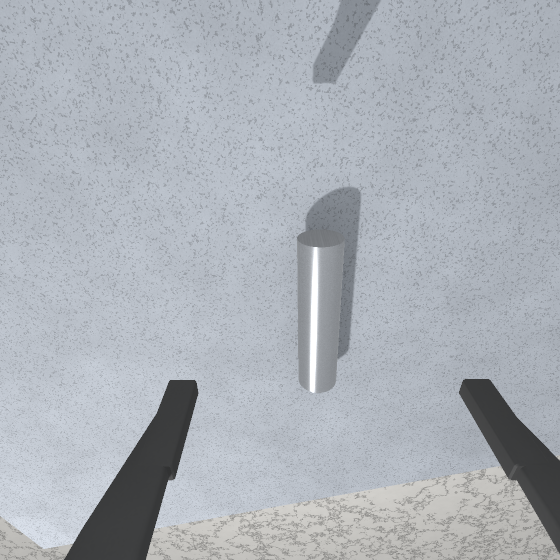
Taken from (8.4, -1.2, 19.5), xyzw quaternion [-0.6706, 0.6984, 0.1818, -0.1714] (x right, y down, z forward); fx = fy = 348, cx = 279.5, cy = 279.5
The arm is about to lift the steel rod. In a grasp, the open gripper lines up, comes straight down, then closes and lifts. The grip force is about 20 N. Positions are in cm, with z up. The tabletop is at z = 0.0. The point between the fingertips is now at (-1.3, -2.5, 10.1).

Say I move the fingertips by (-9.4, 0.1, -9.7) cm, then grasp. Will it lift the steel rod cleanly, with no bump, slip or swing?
No.

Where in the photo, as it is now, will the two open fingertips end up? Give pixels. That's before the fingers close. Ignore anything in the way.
(244, 380) and (374, 380)

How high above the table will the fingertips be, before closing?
0.5 cm

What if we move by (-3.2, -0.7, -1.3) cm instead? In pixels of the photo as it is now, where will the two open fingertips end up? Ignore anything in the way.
(230, 415) and (448, 415)

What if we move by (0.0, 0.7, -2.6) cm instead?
(195, 342) and (417, 341)
